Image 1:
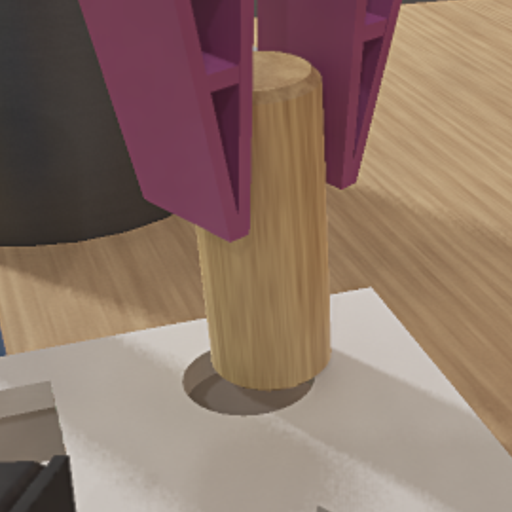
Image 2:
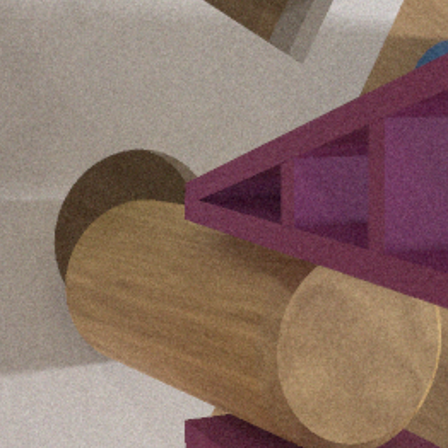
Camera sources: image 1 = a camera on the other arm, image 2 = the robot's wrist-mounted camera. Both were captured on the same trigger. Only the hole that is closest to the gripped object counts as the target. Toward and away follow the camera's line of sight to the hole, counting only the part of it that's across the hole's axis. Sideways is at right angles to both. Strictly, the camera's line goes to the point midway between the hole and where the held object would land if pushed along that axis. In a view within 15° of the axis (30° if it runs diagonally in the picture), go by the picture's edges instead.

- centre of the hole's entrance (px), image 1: [249, 376]
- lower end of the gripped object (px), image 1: [272, 360]
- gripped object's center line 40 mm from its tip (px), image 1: [254, 131]
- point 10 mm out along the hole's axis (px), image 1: [246, 323]
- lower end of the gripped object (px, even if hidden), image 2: [138, 279]
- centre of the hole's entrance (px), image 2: [137, 236]
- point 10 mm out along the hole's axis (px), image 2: [172, 246]
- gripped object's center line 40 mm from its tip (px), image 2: [307, 329]
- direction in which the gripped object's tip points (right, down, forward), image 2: [-0.49, 0.04, 0.87]
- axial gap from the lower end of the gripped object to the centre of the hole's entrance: 0.5 mm
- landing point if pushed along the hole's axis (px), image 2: [136, 278]
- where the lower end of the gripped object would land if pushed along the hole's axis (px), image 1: [272, 362]
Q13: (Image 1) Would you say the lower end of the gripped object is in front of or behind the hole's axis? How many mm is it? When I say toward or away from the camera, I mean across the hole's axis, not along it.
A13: behind, 3.6 mm
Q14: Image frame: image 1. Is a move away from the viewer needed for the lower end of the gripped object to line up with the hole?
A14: no
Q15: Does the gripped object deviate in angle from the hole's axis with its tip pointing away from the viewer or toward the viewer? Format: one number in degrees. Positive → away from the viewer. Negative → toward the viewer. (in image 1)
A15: 2
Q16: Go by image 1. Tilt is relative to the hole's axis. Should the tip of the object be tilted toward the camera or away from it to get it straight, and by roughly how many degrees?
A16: Toward the camera, 2°
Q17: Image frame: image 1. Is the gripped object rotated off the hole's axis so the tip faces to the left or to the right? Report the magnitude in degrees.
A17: right, 1°
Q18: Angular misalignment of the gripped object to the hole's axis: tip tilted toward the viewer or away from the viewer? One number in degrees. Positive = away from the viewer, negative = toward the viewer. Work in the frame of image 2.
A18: 1
